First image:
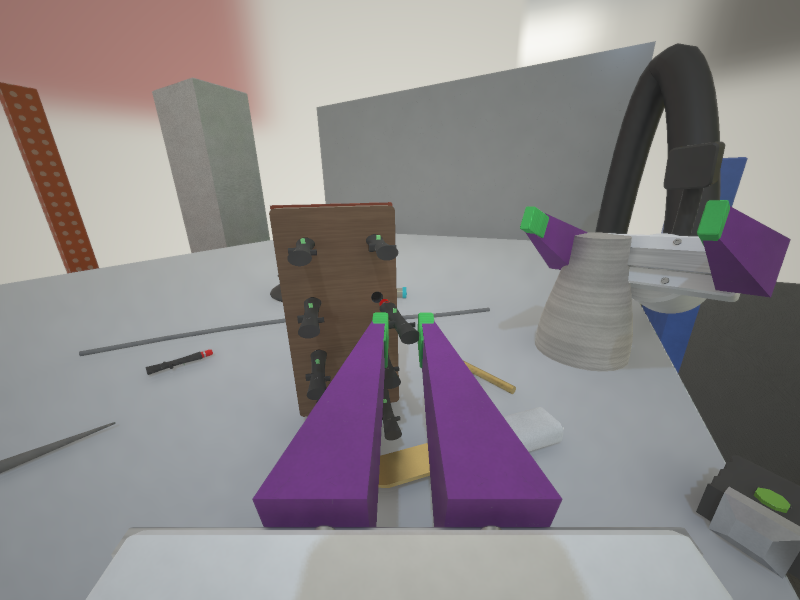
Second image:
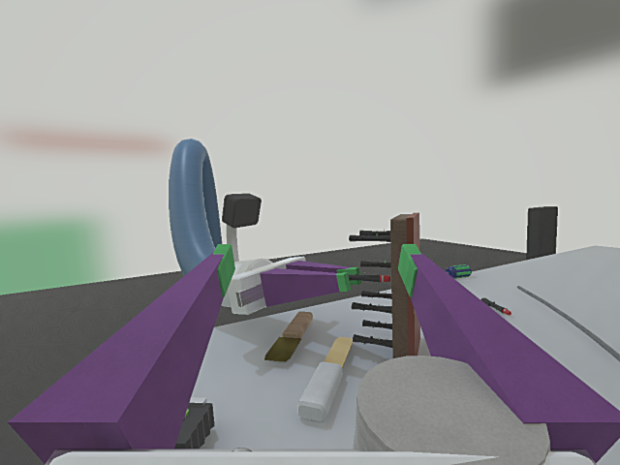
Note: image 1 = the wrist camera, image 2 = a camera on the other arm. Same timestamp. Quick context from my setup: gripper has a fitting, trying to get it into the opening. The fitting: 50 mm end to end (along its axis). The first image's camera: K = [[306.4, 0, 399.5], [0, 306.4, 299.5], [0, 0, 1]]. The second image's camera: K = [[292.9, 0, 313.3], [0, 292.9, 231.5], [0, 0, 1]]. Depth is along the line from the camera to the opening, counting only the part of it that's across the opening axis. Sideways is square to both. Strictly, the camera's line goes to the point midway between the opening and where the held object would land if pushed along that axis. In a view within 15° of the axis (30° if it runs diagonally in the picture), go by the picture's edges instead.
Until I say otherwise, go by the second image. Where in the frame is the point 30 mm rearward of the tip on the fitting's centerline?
[358, 277]
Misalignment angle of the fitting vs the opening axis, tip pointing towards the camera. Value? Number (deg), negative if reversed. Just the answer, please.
-4
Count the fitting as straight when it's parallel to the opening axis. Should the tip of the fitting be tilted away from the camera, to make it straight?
No
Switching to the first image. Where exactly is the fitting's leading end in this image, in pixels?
[383, 302]
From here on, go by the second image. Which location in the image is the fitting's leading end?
[390, 278]
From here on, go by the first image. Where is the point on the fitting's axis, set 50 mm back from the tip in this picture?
[410, 337]
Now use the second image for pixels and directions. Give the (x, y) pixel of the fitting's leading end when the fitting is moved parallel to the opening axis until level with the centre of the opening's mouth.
[392, 279]
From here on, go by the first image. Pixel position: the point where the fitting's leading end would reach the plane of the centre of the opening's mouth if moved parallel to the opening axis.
[382, 301]
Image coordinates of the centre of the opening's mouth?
[377, 297]
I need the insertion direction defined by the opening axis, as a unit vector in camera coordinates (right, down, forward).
[-0.22, -0.32, 0.92]
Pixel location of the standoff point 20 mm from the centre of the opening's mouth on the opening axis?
[382, 308]
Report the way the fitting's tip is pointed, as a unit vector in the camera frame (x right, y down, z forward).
[-0.30, -0.31, 0.90]
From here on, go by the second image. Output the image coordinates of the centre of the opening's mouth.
[393, 274]
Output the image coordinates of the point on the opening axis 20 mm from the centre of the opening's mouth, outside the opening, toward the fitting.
[372, 273]
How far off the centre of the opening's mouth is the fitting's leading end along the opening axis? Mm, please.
3 mm
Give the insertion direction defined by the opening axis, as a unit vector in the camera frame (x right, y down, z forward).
[0.91, 0.00, -0.41]
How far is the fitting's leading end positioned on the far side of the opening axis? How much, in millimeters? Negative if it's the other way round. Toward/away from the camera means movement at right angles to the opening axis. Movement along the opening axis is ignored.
-3
